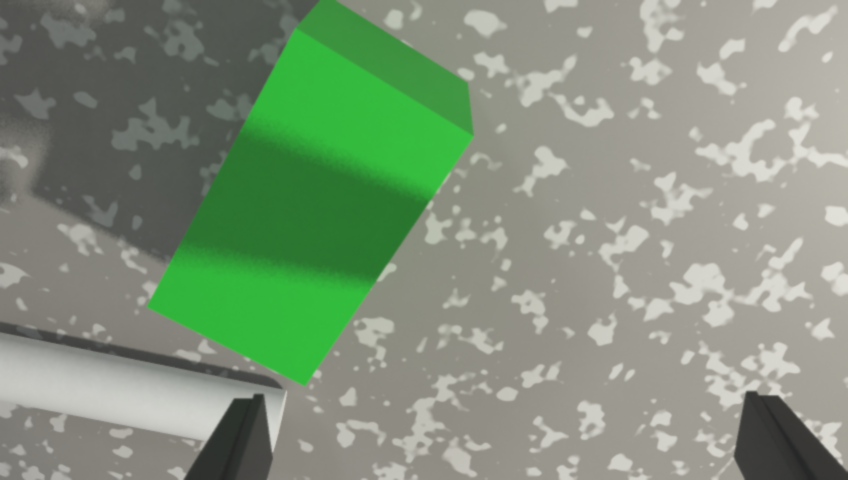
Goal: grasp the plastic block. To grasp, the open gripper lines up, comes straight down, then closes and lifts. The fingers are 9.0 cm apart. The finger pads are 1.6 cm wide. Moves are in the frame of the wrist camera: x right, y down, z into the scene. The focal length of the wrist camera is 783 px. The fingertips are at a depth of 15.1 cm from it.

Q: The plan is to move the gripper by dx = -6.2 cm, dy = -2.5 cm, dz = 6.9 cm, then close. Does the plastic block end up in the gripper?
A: No.

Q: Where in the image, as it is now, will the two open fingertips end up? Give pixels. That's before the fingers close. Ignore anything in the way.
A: (97, 278) and (415, 274)

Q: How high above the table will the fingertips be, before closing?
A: 1.1 cm
